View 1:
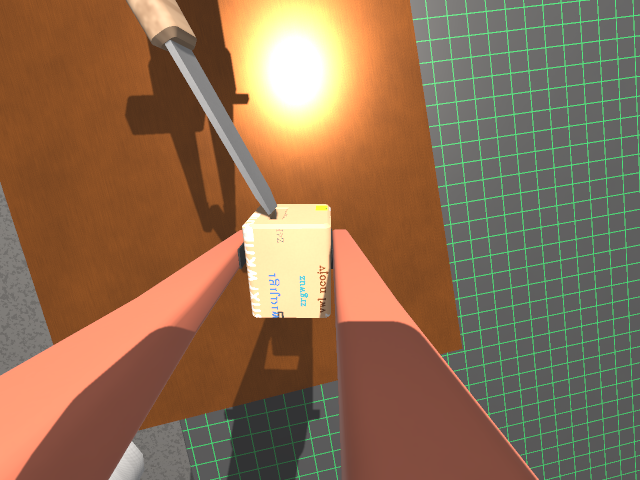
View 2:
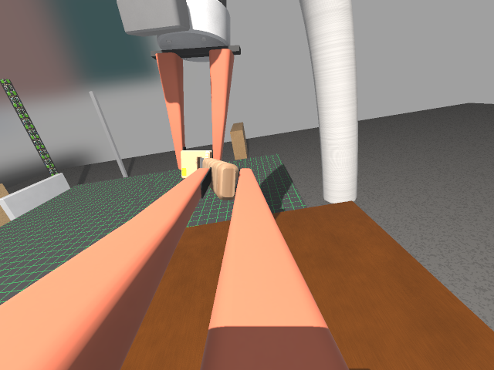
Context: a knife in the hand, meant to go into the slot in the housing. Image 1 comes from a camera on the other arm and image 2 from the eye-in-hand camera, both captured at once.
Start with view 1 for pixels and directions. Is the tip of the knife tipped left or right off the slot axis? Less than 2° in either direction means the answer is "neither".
Right
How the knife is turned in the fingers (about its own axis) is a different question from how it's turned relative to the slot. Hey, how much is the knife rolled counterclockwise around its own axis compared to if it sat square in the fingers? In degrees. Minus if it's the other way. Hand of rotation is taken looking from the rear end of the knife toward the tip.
-3
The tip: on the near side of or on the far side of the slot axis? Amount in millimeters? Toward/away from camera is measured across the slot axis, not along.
Near side, 1.2 mm
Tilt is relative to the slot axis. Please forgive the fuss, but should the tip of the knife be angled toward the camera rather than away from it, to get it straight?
No
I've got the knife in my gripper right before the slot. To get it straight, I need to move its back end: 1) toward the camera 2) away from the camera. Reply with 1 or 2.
1
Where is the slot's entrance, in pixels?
(278, 212)
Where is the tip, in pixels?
(273, 210)
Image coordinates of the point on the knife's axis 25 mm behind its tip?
(239, 152)
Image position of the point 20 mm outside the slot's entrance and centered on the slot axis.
(275, 162)
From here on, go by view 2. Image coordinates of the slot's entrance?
(199, 165)
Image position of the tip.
(200, 163)
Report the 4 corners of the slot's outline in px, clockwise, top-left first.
(196, 157), (201, 157), (201, 172), (197, 172)
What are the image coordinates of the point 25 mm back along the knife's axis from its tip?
(203, 165)
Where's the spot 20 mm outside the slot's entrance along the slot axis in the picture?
(191, 166)
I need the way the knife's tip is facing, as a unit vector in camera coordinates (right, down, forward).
[-0.30, -0.16, 0.94]
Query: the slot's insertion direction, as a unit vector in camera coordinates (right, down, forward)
[0.15, -0.14, 0.98]
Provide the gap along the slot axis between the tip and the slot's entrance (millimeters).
1.6 mm
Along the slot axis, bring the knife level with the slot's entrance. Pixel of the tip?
(200, 163)
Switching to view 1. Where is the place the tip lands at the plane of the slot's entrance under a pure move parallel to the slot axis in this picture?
(273, 214)
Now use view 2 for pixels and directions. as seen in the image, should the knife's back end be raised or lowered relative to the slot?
it should be raised.
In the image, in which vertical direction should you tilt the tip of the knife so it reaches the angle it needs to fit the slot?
Down
